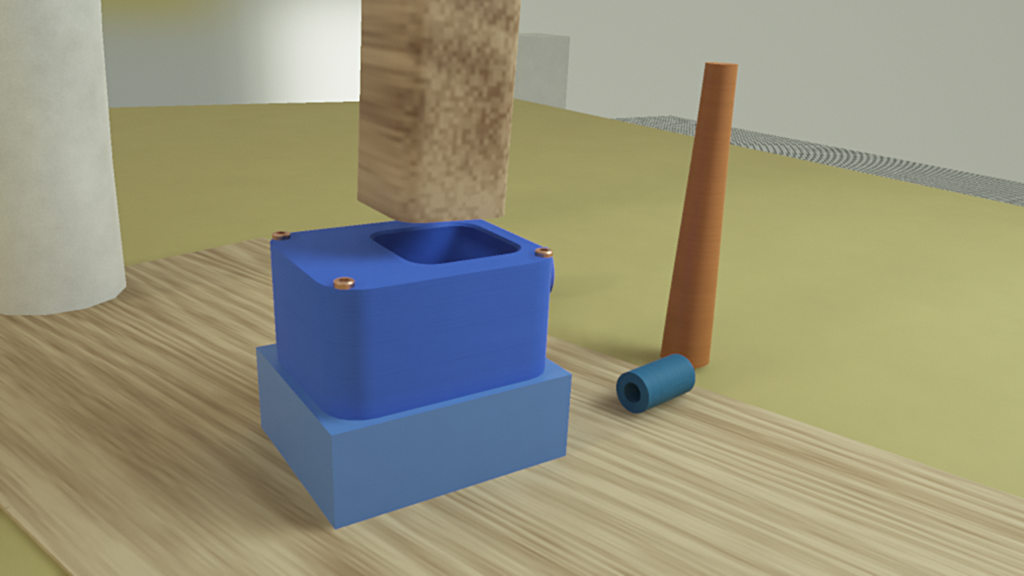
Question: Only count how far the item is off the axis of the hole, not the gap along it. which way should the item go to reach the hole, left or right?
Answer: right

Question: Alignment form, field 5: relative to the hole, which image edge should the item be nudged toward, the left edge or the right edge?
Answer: Right edge

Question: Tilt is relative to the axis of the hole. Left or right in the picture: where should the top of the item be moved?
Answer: Left

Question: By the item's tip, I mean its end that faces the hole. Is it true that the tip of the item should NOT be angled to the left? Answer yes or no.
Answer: yes

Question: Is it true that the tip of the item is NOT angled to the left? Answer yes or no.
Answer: no
